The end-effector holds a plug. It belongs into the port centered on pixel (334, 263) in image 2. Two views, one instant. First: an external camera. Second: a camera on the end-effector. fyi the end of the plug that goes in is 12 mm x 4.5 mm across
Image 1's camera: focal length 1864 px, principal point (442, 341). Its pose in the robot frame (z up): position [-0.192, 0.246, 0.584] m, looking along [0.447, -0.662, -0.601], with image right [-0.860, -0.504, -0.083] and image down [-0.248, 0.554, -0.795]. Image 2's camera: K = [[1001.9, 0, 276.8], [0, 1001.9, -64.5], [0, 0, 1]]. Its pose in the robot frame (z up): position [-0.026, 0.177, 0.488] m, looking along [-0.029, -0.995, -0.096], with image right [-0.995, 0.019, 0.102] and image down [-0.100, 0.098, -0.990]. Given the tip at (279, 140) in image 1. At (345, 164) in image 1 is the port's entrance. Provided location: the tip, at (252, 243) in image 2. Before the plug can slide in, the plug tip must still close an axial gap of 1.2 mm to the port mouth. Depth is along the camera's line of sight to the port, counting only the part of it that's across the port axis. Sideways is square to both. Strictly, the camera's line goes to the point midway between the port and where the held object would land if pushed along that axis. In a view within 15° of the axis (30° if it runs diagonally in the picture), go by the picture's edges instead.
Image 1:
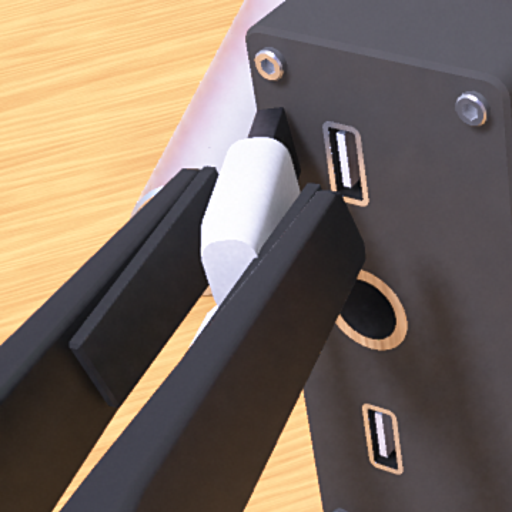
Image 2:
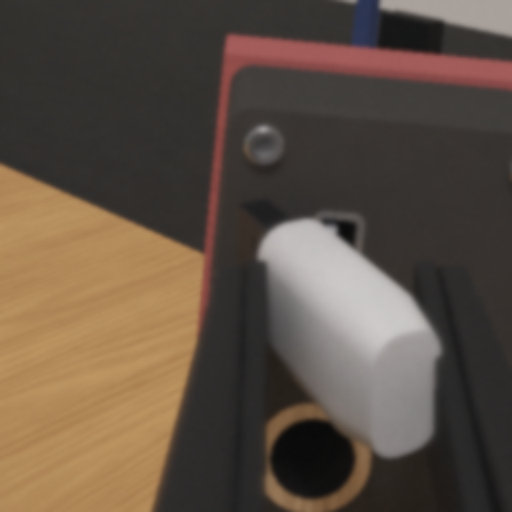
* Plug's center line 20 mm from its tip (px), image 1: (257, 210)
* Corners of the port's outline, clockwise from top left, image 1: (327, 126), (355, 132), (363, 201), (337, 194)
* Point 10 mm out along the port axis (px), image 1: (310, 196)
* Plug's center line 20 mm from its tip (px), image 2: (323, 312)
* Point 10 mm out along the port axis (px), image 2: (340, 297)
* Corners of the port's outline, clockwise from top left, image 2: (320, 217), (358, 221), (347, 309), (311, 306)
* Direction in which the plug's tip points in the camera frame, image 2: [-0.44, -0.13, 0.89]
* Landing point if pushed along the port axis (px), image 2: (252, 239)
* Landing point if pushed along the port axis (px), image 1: (283, 136)
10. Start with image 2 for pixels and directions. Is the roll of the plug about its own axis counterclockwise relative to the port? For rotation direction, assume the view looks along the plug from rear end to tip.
Yes
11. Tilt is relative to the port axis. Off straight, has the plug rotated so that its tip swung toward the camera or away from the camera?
Toward the camera
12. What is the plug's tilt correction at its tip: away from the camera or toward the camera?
The tip needs 5° away from the camera.
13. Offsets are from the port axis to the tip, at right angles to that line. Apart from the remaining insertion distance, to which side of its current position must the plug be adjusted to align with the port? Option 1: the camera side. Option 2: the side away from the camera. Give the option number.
2
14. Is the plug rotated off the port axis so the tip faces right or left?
Left
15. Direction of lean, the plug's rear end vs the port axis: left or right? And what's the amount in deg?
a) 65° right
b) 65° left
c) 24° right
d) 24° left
c
